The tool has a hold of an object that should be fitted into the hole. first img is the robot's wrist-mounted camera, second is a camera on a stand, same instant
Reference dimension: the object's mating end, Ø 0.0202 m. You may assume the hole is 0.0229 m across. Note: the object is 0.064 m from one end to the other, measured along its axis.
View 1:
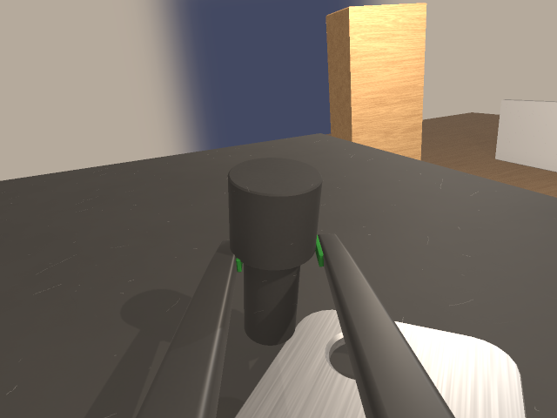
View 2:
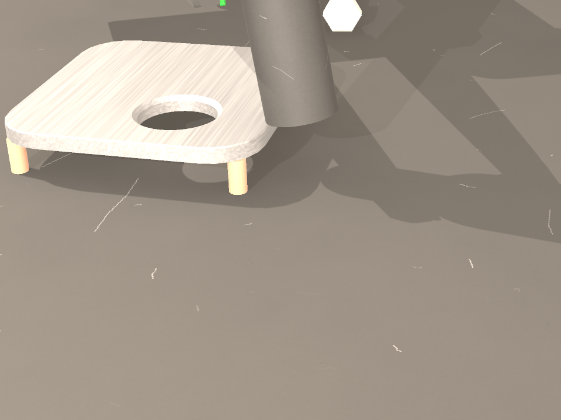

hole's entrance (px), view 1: (361, 352)
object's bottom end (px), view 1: (269, 325)
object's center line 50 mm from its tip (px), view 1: (273, 213)
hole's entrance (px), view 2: (177, 111)
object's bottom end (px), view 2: (301, 114)
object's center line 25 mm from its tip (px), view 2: (285, 25)
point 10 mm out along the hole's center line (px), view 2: (174, 78)
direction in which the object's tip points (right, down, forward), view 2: [0.19, 0.92, 0.36]
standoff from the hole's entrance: 2.1 mm
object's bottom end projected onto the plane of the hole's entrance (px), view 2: (302, 121)
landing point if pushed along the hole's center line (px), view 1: (270, 329)
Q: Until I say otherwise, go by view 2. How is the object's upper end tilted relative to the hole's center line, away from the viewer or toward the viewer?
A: away
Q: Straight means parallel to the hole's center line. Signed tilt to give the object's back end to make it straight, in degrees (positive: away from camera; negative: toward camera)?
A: -7°
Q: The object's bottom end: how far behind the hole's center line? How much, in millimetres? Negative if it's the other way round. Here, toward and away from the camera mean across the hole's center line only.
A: -11.8
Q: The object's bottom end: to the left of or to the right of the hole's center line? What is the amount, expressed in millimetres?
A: right, 34.4 mm
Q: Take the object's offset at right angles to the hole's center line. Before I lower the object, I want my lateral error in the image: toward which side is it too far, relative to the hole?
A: The right.
